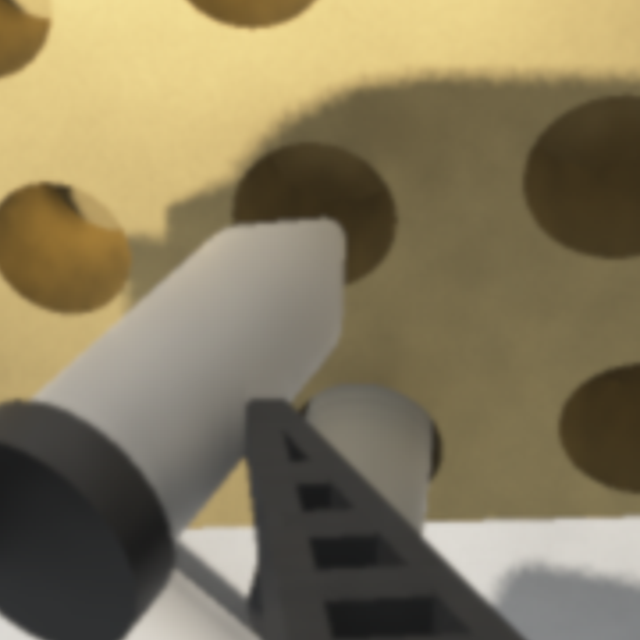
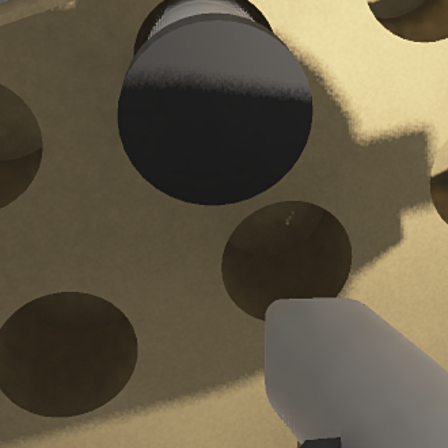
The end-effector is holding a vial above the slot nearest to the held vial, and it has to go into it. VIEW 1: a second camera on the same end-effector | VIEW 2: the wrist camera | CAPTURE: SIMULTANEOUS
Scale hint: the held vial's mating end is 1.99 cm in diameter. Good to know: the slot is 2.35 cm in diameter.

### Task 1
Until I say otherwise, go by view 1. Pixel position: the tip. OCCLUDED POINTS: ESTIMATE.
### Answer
(327, 236)
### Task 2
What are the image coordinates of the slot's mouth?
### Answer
(313, 218)
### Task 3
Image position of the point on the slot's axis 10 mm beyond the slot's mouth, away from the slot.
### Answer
(302, 252)
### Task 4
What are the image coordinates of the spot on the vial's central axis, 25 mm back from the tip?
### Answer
(237, 328)
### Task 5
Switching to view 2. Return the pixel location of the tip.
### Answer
(279, 313)
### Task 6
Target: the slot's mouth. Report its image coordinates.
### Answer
(287, 262)
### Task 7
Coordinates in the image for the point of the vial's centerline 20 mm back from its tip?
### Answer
(333, 368)
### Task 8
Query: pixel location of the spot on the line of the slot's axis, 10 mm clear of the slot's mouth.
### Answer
(295, 288)
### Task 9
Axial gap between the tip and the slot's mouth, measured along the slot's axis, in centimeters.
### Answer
1.11 cm
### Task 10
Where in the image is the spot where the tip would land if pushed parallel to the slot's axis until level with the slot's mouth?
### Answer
(271, 283)
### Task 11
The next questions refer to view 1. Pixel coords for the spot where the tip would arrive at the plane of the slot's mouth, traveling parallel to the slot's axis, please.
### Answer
(337, 199)
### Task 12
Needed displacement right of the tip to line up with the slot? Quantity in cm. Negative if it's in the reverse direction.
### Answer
-0.25
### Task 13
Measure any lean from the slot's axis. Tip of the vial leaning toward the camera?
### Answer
Yes
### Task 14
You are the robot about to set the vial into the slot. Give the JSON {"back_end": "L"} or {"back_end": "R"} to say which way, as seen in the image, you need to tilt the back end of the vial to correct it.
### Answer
{"back_end": "R"}
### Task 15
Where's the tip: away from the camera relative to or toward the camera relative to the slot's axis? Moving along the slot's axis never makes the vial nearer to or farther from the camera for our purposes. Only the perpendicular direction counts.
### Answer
toward
